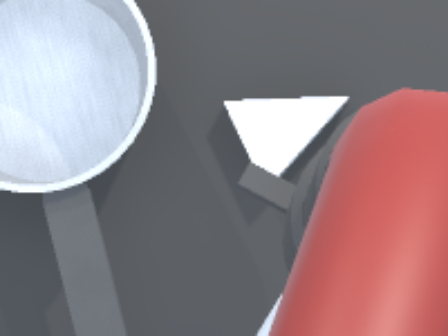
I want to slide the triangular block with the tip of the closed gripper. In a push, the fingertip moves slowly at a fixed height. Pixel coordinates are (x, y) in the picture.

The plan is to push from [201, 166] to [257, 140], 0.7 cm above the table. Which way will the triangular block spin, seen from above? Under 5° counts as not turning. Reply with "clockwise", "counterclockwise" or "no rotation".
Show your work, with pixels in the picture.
In the picture, it goes mostly right.
The center of mass is at [279, 130].
The push's line passes through the center of mass.
Pushing right, through the center of mass, slides it with almost no turn.
Answer: no rotation
